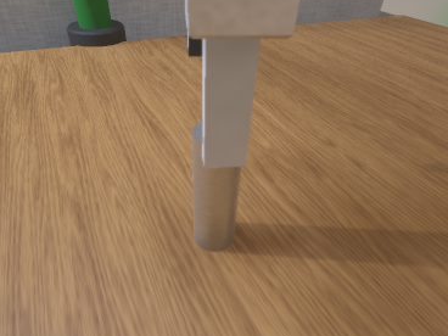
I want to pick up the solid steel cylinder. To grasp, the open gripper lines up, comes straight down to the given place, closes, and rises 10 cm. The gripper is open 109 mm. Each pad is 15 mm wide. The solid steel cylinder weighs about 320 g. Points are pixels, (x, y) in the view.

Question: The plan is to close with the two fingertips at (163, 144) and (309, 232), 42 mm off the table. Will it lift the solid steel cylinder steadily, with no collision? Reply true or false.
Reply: true
